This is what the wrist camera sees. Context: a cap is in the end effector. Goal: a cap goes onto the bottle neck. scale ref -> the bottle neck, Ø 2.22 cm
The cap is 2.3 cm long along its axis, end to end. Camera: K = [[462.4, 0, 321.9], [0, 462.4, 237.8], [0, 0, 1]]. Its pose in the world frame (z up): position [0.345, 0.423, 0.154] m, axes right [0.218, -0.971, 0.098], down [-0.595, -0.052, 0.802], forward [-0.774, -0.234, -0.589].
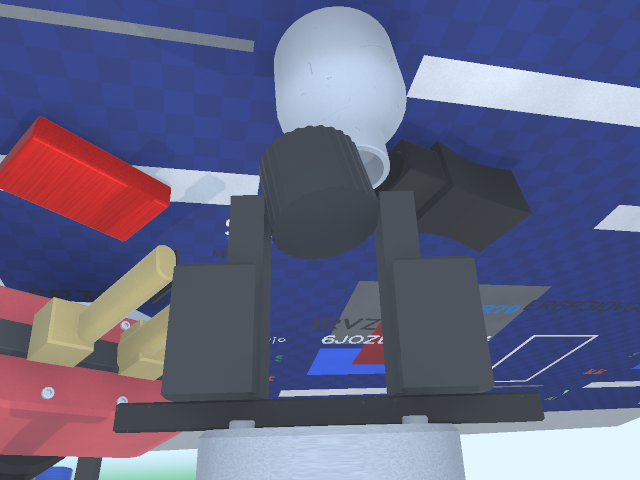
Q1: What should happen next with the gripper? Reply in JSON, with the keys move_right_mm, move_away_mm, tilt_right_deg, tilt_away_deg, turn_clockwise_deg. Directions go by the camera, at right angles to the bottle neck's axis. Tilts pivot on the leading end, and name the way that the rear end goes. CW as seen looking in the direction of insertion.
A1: {"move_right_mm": 12.9, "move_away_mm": 7.8, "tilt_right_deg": -7, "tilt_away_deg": 0, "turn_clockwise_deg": 0}
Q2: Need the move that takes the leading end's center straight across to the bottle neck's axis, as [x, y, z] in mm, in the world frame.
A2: [-2.9, -14.8, 0.0]
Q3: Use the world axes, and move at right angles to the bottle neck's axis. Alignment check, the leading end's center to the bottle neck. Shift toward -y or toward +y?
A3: -y
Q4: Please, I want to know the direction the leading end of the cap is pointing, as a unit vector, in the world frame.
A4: [-0.04, 0.12, -0.99]
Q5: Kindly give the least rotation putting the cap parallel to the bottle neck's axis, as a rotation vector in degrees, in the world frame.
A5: [-7, -3, 0]
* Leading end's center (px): (309, 166)
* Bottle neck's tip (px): (354, 172)
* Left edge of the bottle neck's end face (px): (319, 178)
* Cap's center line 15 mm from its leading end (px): (320, 203)
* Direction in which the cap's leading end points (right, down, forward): [-0.22, -0.78, 0.59]
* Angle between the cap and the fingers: 18°
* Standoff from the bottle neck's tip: 2.0 mm
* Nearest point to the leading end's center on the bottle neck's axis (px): (355, 177)
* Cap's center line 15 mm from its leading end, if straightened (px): (313, 205)
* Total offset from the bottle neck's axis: 15.1 mm
